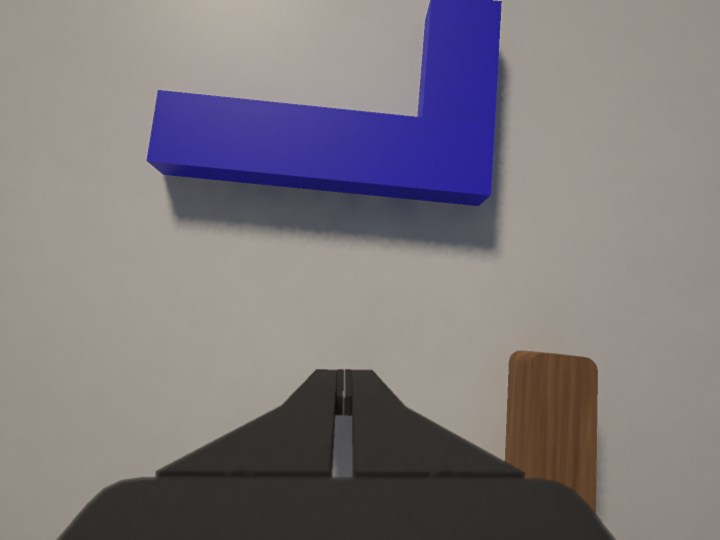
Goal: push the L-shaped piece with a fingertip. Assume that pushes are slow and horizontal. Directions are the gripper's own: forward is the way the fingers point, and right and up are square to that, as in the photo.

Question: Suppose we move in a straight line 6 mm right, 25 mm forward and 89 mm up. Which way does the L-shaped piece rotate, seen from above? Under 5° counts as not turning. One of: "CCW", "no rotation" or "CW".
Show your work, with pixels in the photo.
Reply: The push goes from (344, 378) to (364, 117).
In the photo, it goes mostly up.
The center of mass is at (364, 126).
The push's line passes through the center of mass.
Pushing up, through the center of mass, slides it with almost no turn.
Answer: no rotation

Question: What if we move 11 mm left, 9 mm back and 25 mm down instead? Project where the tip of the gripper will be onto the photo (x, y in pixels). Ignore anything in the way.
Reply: (309, 460)
